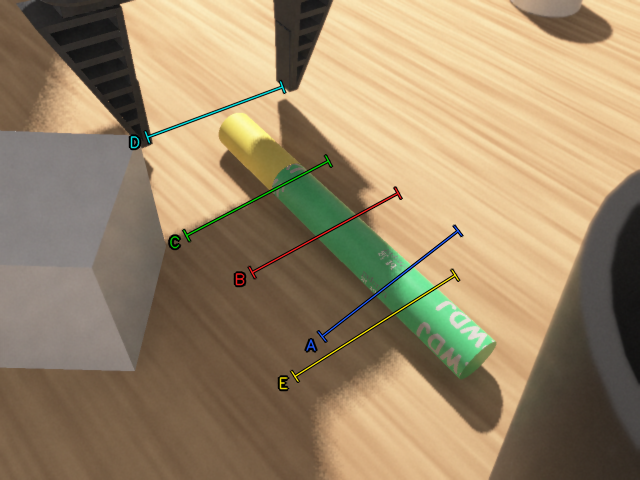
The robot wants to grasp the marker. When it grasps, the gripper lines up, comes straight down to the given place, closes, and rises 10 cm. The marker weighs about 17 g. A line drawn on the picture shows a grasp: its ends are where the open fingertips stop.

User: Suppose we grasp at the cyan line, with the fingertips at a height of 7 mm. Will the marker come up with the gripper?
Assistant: No
